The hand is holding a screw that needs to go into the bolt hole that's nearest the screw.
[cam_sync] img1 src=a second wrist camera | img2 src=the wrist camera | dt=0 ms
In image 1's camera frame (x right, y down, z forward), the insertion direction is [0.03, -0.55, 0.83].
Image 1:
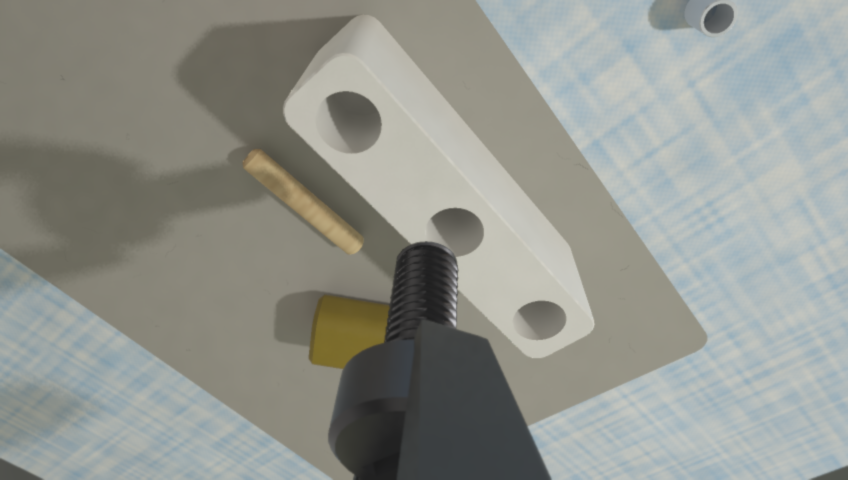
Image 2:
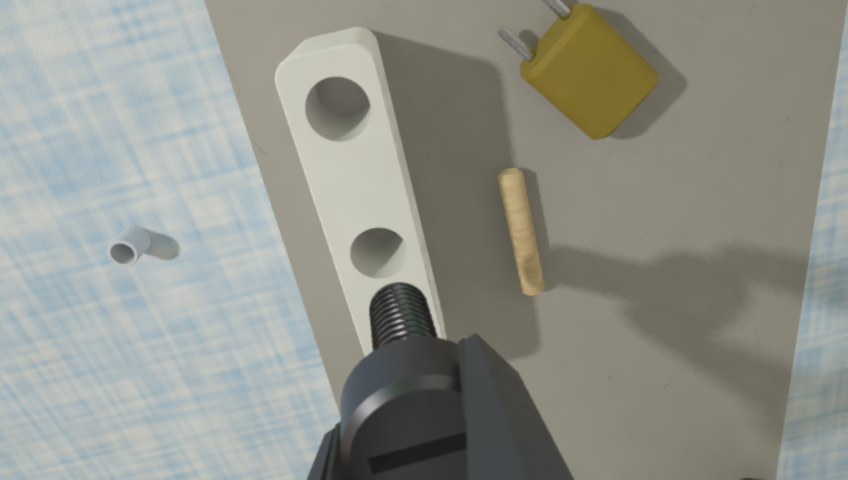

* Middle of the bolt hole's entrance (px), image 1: [454, 233]
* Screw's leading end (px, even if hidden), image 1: [427, 263]
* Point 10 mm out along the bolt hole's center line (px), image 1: [455, 249]
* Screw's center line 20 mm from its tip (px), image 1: [423, 309]
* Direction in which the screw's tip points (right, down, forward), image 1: [0.07, -0.62, 0.78]
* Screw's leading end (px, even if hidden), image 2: [398, 307]
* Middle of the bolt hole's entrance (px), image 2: [378, 253]
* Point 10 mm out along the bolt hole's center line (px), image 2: [378, 267]
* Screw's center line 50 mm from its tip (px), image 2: [417, 407]
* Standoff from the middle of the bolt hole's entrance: 23.7 mm
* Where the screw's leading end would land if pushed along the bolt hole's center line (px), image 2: [396, 271]
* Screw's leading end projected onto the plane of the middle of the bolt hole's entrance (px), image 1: [429, 223]

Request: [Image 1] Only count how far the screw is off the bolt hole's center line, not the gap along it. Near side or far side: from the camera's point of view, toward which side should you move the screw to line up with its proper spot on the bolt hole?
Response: Far side

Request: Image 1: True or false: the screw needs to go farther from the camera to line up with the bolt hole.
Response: True

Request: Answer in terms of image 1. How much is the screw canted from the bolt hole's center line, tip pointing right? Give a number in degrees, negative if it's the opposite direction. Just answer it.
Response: 2

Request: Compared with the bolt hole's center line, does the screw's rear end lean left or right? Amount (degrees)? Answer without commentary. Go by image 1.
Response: Left, 2 degrees

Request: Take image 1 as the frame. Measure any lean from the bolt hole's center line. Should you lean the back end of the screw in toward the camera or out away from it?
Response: toward

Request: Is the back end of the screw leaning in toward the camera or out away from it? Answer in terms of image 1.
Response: away

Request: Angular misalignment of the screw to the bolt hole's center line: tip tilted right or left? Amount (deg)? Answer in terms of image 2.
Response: Left, 4 degrees

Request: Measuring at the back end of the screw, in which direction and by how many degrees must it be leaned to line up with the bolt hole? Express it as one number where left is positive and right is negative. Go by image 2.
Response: +4°
